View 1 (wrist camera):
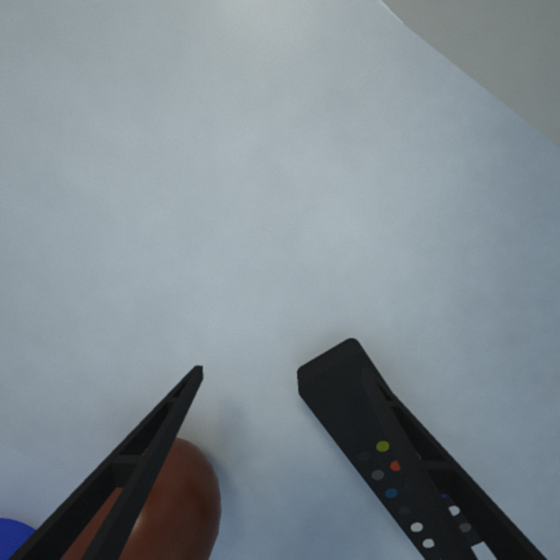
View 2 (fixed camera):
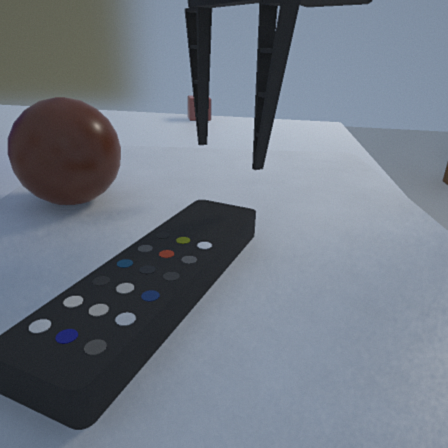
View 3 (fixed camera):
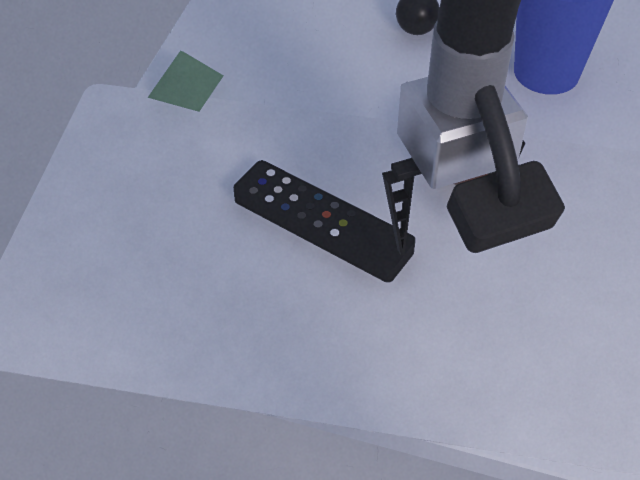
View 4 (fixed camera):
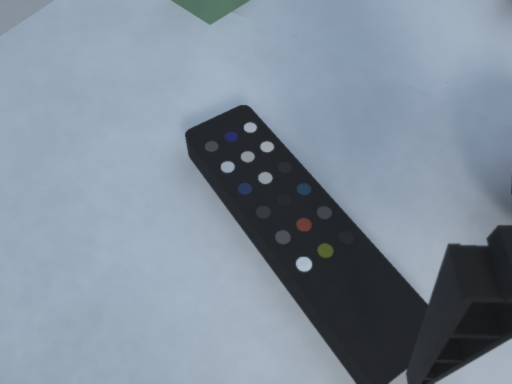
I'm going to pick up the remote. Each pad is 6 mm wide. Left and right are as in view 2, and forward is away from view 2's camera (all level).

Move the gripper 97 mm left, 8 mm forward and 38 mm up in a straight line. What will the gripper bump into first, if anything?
Nothing
